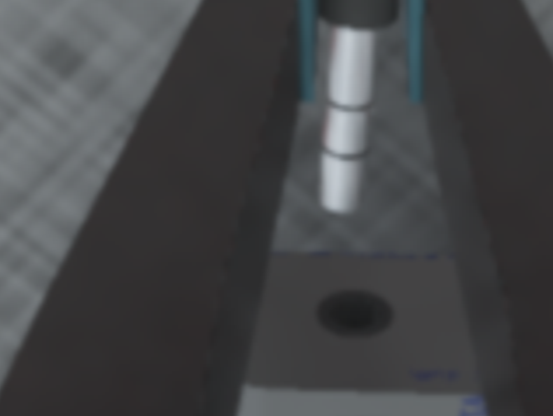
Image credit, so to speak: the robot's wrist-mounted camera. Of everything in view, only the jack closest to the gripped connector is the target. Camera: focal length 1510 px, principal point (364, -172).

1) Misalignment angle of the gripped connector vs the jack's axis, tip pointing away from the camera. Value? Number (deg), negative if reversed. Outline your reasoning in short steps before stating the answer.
Tip at (340, 203)
30 mm back along its center line: (357, 11)
If it were straight, that would be at (346, 7)
The difference has a component of 3.3 px toward the camera
At about 3.18 px/mm, that's 3.3 / 3.18 = 1.0 mm
Its tail end leans asin(1.0 / 30) = 2° that way, so its tip points away from the camera
Final answer: 2

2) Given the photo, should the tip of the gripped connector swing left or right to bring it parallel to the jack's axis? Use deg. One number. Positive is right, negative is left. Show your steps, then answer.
Tip at (340, 203)
30 mm back along its center line: (357, 11)
If it were straight, that would be at (346, 7)
The difference has a component of 10.7 px right
At about 7.51 px/mm, that's 10.7 / 7.51 = 1.4 mm
Its tail end leans asin(1.4 / 30) = 3° that way, so its tip points left
Final answer: 3

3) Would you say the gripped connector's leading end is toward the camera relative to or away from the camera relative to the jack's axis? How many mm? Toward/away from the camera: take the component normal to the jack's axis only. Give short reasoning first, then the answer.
Tip at (340, 203), jack at (354, 313)
Gap along the axis ≈ 16.6 mm
Pushed straight in, it lands at (337, 304)
Its miss has a component of 8.5 px away from the camera
Scale that way ≈ 4.3 px/mm
Offset = 8.5 / 4.3 = 2.0 mm
Final answer: 2.0 mm away
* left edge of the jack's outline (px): (330, 312)
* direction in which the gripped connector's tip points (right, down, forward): [-0.08, 0.94, 0.34]
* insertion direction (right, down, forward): [-0.03, 0.95, 0.31]
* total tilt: 3 deg
